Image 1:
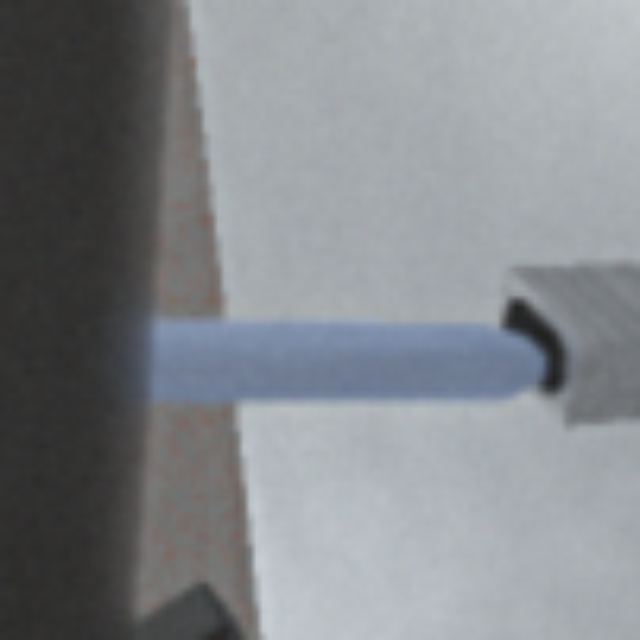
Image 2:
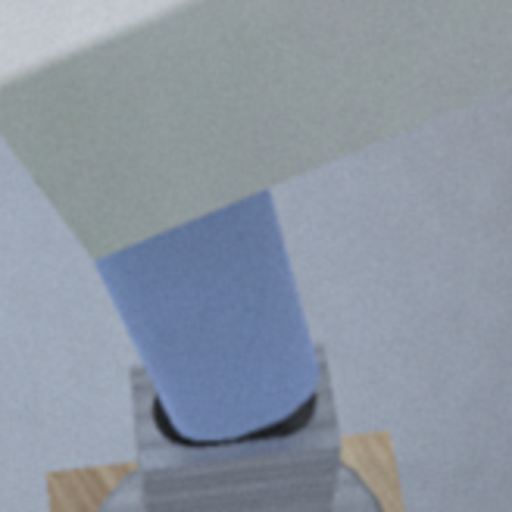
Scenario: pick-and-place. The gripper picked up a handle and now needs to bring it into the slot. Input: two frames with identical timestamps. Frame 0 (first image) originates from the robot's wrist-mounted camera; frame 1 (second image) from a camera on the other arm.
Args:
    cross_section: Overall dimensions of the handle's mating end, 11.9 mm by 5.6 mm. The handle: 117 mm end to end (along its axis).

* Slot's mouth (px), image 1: [534, 345]
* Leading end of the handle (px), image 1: [531, 360]
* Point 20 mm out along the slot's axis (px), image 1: [353, 357]
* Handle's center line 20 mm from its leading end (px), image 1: [336, 360]
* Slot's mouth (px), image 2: [234, 404]
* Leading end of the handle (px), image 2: [251, 410]
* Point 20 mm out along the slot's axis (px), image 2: [238, 277]
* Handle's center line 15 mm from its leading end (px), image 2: [220, 329]
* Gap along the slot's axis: 1 mm
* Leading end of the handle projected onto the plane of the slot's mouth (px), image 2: [251, 414]
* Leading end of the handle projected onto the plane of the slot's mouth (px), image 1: [537, 360]
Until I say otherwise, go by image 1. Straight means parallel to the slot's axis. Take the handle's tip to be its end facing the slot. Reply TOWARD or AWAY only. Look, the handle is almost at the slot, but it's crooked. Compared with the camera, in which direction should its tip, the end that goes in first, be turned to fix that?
AWAY
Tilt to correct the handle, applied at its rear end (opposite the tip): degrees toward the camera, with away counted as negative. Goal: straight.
9°
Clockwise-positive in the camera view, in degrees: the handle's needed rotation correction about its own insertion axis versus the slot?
12°
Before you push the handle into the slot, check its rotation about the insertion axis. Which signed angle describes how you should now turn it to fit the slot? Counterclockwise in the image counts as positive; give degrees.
-12°
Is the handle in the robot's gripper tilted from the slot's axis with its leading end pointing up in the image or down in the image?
Down
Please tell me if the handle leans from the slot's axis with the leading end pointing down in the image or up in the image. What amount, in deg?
4 degrees down
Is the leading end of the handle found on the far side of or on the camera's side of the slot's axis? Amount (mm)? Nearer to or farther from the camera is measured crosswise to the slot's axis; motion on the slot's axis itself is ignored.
0 mm
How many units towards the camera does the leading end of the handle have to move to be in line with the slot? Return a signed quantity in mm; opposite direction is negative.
0
